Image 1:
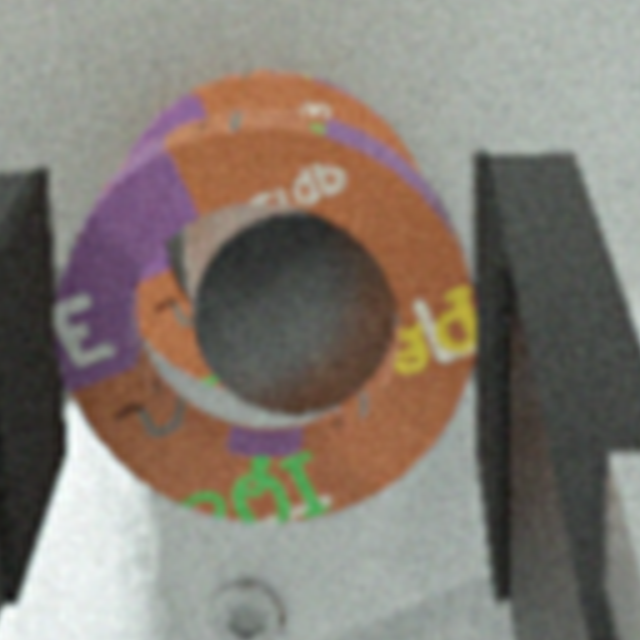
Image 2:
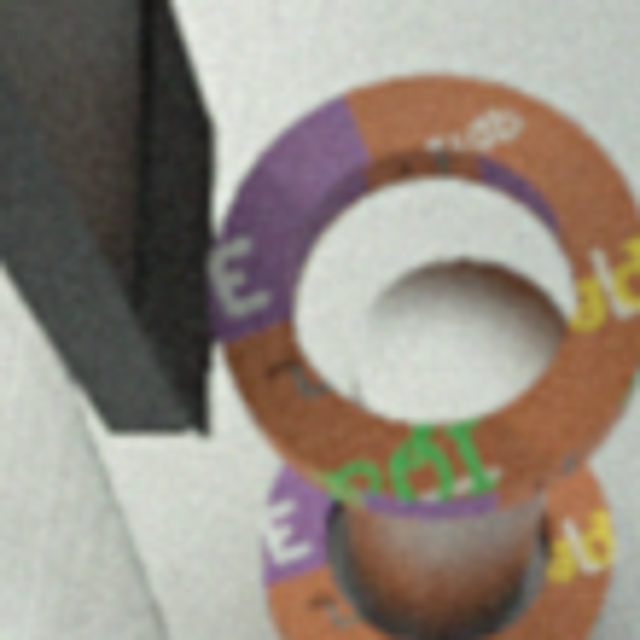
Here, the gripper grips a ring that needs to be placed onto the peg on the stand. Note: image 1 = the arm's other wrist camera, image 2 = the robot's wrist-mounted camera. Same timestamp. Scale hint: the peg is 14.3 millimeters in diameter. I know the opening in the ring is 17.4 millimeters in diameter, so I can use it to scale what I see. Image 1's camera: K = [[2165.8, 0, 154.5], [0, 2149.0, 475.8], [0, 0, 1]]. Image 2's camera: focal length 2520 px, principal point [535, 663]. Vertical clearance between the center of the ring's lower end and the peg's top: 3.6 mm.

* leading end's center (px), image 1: [267, 306]
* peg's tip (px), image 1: [296, 314]
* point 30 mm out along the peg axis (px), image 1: [333, 418]
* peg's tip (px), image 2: [467, 358]
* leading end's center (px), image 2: [436, 312]
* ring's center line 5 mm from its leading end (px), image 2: [432, 286]
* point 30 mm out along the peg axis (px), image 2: [505, 118]
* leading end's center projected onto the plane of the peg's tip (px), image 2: [433, 337]
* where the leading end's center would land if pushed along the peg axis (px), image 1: [264, 296]
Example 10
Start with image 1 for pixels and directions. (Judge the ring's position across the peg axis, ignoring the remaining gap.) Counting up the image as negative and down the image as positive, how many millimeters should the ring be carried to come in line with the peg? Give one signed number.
+1 mm
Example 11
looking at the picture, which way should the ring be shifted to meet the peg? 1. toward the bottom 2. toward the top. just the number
1
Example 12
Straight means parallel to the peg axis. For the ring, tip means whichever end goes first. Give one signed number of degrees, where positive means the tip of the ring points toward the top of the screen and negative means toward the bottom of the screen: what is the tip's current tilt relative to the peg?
8
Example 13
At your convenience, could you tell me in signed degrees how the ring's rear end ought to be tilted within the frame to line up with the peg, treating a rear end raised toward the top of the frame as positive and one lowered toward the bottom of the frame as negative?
+8°
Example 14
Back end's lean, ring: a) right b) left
b
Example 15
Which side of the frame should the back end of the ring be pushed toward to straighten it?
Right
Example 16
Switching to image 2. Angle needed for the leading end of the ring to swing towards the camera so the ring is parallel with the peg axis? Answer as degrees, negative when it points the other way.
8
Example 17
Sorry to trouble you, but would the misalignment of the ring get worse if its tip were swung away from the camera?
Yes
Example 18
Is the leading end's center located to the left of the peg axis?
yes
